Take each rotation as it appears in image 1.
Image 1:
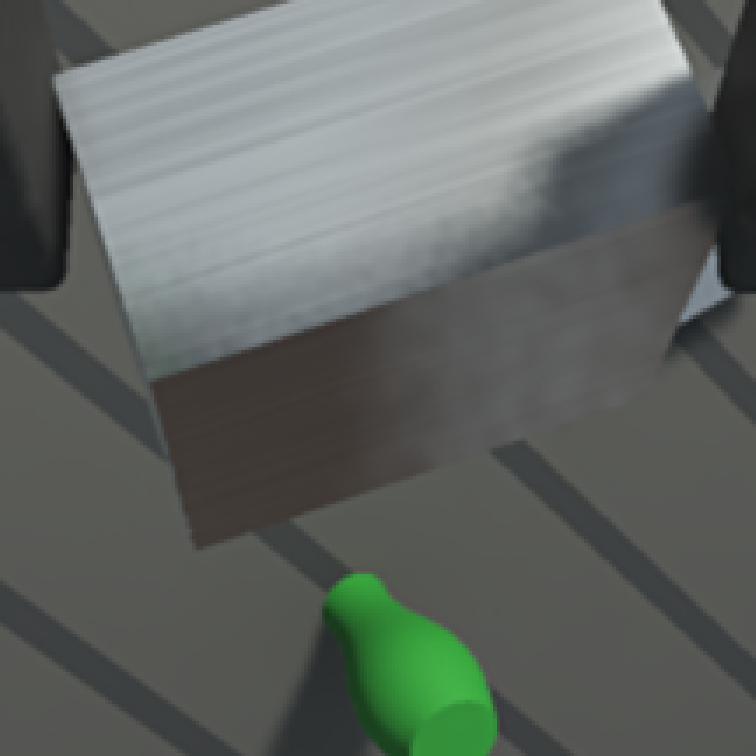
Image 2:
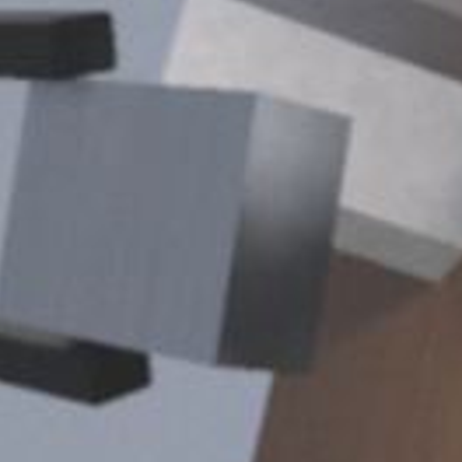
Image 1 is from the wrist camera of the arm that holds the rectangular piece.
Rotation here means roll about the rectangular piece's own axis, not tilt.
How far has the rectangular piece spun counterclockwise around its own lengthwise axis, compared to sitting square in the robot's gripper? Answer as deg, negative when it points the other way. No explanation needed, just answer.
20
